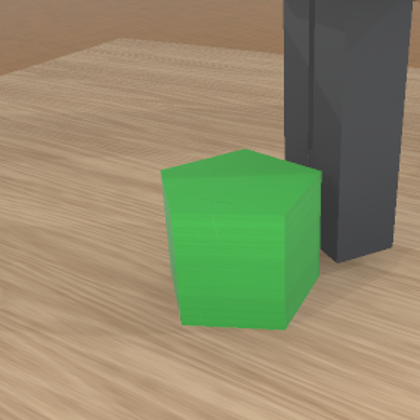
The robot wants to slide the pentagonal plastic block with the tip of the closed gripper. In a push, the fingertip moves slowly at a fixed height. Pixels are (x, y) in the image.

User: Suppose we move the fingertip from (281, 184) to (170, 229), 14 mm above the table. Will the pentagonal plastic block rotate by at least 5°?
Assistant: Yes
